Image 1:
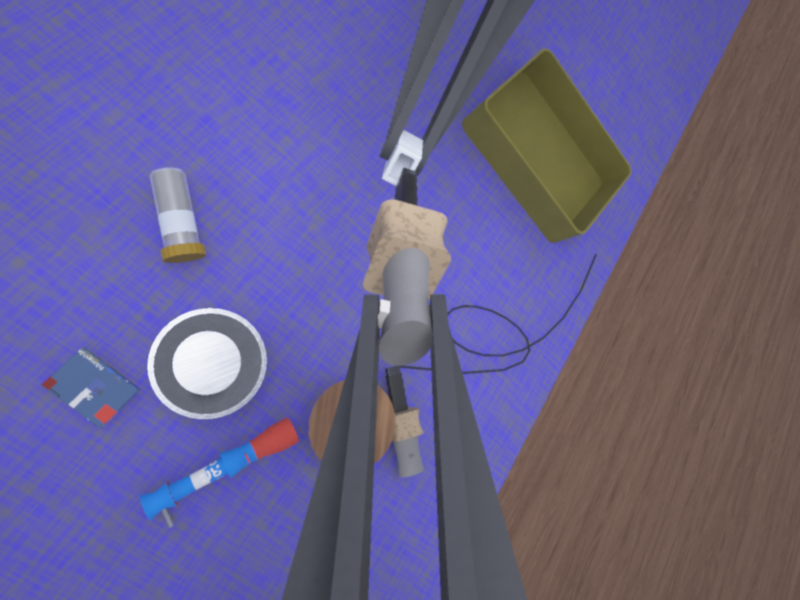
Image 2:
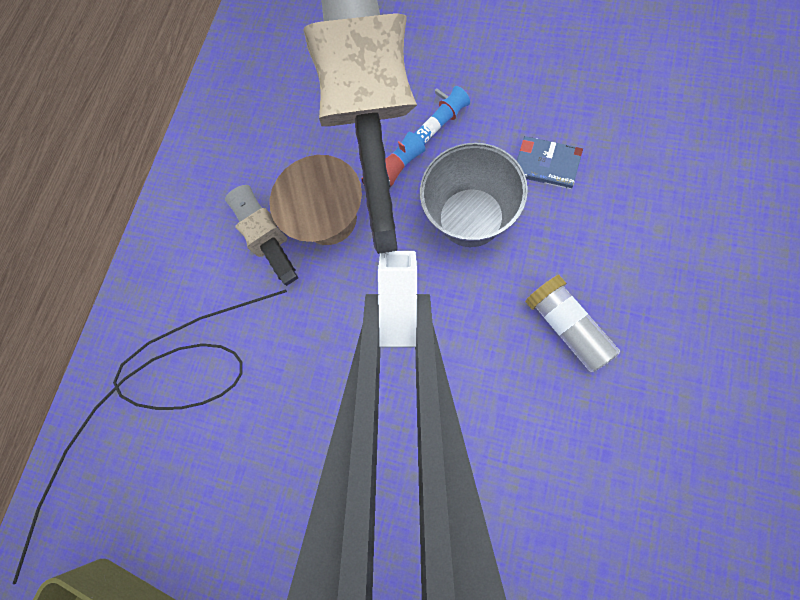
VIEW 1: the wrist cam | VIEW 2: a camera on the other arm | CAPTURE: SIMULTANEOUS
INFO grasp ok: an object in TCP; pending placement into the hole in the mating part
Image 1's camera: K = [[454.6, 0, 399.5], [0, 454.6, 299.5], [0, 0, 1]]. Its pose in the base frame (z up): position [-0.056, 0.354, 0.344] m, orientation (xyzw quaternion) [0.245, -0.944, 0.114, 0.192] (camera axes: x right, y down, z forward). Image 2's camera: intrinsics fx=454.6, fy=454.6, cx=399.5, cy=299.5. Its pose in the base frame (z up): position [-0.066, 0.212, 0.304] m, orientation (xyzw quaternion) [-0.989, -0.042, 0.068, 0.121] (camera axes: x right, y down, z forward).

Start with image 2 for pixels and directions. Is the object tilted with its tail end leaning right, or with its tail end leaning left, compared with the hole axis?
left
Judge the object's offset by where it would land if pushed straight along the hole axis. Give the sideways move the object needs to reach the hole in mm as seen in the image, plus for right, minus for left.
+3.3 mm
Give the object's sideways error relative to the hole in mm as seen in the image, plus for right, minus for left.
-3.3 mm
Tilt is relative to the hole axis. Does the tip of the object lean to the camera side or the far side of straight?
It leans to the camera side, by 9°.
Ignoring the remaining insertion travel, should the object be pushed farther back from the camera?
No.
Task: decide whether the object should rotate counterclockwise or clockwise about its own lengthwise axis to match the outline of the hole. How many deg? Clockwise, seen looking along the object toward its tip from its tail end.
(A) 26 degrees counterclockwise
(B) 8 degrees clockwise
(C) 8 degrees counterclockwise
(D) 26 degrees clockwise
B
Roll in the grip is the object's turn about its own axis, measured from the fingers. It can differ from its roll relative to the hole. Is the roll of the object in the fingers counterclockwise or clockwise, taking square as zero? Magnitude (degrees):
clockwise, 19 degrees
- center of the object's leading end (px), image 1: [405, 179]
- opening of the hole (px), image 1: [401, 168]
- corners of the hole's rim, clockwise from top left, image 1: [400, 153], [414, 160], [401, 184], [388, 177]
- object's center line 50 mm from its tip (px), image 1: [405, 263]
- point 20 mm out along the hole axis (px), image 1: [397, 188]
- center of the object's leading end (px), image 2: [385, 249]
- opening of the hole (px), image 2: [397, 259]
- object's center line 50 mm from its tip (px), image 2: [356, 52]
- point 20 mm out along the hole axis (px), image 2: [397, 186]
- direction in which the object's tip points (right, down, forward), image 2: [0.14, 0.95, 0.28]
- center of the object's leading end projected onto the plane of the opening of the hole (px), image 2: [385, 256]
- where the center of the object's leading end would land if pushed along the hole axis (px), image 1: [406, 177]
